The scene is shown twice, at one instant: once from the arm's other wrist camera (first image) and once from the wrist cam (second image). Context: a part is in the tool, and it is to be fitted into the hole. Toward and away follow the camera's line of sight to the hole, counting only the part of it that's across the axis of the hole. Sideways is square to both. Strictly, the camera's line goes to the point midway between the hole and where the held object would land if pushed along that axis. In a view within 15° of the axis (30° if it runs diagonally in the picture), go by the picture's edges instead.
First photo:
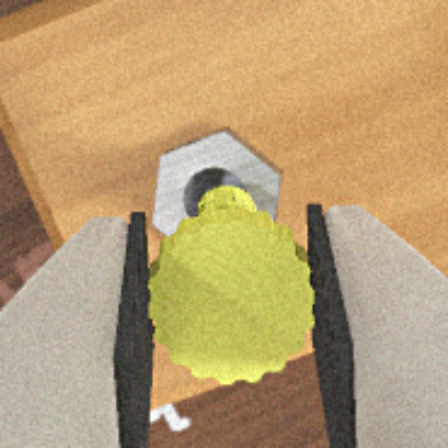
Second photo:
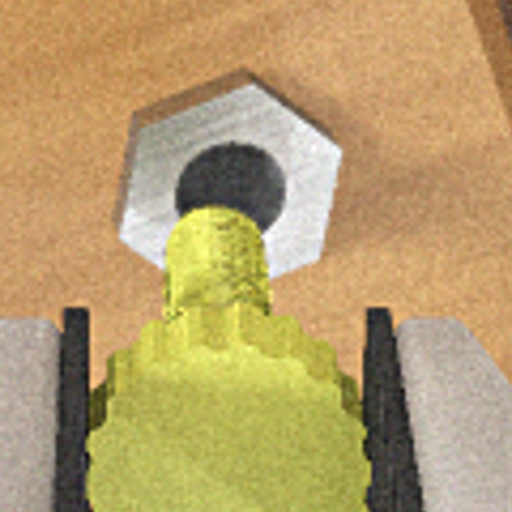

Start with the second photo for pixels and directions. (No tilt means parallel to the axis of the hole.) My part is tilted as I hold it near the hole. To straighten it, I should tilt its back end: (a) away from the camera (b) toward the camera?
a
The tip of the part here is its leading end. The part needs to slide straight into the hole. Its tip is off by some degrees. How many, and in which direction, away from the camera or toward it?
6.0 degrees, away from the camera.
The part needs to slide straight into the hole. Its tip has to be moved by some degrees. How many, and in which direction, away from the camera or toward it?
6.0 degrees, toward the camera.
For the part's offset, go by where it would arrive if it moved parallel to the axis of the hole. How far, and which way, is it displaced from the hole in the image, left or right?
2.2 mm left
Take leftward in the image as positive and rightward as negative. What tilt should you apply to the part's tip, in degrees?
7.5°
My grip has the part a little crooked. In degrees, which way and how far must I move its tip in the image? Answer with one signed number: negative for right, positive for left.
7.5°
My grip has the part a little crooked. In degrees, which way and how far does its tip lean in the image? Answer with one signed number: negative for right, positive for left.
-7.5°
